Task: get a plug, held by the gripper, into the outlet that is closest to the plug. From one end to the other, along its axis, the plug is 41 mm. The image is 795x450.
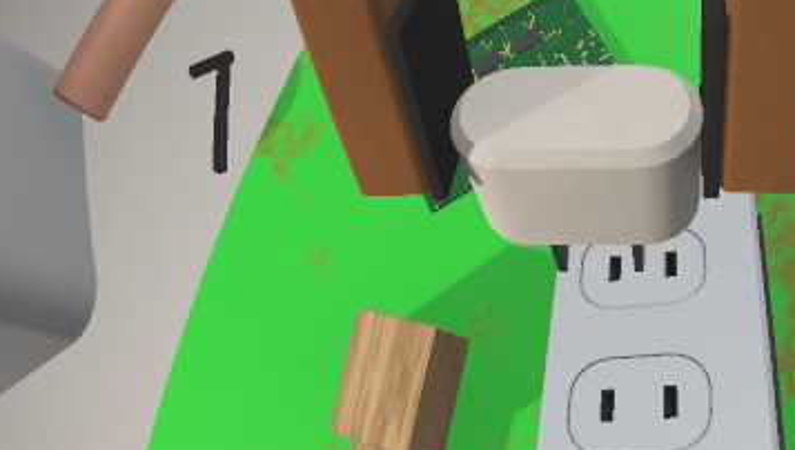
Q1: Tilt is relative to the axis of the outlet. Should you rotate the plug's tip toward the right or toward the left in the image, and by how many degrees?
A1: Toward the right, 2°

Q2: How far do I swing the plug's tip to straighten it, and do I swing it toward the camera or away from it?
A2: 16°, toward the camera

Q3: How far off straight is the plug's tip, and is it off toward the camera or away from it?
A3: 16°, away from the camera

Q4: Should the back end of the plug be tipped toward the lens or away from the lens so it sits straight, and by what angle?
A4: Away from the lens, 16°

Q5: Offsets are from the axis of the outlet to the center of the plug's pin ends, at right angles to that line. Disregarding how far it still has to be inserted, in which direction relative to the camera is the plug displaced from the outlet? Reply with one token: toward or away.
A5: away

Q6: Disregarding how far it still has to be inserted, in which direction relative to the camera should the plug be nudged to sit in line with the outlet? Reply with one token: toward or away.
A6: toward
